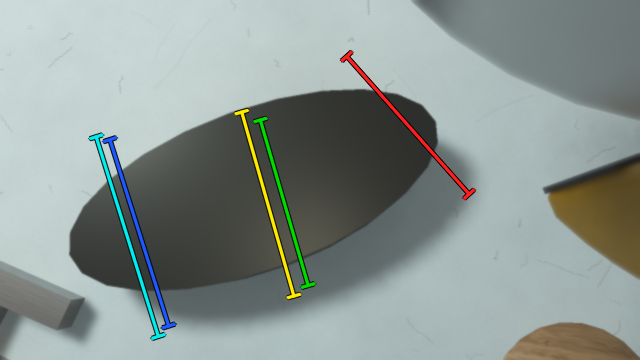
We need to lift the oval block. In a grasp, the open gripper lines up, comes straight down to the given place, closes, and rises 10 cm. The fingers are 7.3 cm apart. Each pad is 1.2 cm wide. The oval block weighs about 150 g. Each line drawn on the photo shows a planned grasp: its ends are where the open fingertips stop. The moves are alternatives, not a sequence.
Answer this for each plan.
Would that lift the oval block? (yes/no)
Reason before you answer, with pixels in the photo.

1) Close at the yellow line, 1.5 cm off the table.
Open fingertips: (241, 112) and (293, 295)
Way in: clear.
The fingers overlap it by 1.2 cm from their tips.
Width at the pads: 5.8 cm
Once gripped, the pads press on it head-on.
Weight: about 150 g
Center of mass: (260, 192), 0.2 cm horizontally from the middle of where it's gripped
The pads can hold that.
Answer: yes

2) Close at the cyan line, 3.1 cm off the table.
Open fingertips: (96, 136) and (158, 336)
Way in: clear.
Between the pads: nothing. They close 0.4 cm short of it.
Answer: no

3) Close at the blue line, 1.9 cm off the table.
Open fingertips: (109, 139) and (168, 325)
Way in: clear.
The fingers overlap it by 0.8 cm from their tips.
Width at the pads: 4.5 cm
Once gripped, the pads press on it about 20° from head-on.
Weight: about 150 g
Center of mass: (260, 192), 4.6 cm horizontally from the middle of where it's gripped
The pads can hold that.
Answer: yes
